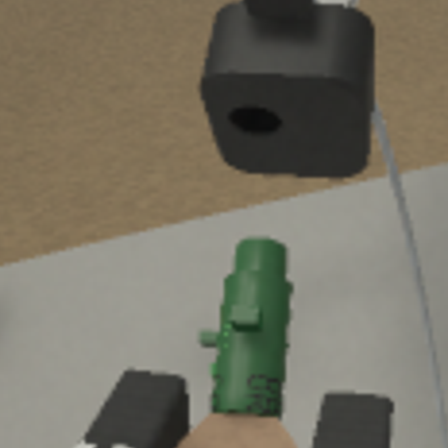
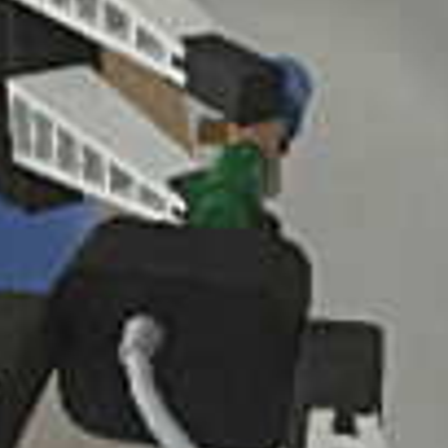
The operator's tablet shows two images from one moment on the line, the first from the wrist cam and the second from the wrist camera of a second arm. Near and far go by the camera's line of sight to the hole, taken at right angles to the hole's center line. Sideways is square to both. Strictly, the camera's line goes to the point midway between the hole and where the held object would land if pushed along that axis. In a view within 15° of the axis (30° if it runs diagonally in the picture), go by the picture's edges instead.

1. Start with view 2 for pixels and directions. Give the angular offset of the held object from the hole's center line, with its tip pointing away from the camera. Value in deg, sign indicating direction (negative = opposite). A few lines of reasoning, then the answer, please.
Tip at [218, 228]
50 mm back along its center line: [262, 128]
If it were straight, that would be at [268, 122]
The difference has a component of 7.7 px farther from the camera
At about 4.36 px/mm, that's 7.7 / 4.36 = 1.8 mm
Its rear end leans asin(1.8 / 50) = 2° that way, so its tip points closer to the camera
Answer: -2
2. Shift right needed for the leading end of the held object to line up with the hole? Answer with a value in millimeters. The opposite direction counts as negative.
-3.2
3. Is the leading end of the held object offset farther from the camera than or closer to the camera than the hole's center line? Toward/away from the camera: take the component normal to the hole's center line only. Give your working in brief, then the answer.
View 2: tip at [218, 228], hole at [174, 272]
View 1: tip at [262, 248], hole at [255, 122]
Let g be the gap along the axis, d the offset away from view 2's camera, and s the offset to the right in view 2
s ≈ 3.2 mm
In view 2 it looks 9.8 mm out along the axis: 0.55 g - 0.84 d + 0.02 s = 9.8
In view 1 it looks 19.7 mm out along the axis: 0.86 g - 0.3 d + 0.42 s = 19.7
Solving: g = 22.4 mm, d = 3.1 mm
Answer: farther
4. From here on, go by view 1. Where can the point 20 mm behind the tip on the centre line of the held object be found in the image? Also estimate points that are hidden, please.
[250, 367]
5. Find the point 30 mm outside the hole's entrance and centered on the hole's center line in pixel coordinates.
[229, 285]
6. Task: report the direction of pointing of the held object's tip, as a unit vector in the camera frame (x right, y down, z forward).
[0.02, -0.91, 0.42]
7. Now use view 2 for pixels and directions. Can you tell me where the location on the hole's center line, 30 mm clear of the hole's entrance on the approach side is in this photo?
[217, 186]
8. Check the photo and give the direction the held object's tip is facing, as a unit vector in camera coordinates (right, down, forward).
[-0.03, 0.36, -0.93]
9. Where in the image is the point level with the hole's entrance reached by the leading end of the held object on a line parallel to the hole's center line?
[186, 298]
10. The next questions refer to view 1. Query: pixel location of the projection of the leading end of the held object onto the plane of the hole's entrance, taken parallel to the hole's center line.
[279, 128]
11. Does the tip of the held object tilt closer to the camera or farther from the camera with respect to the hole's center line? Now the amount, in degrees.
2° farther
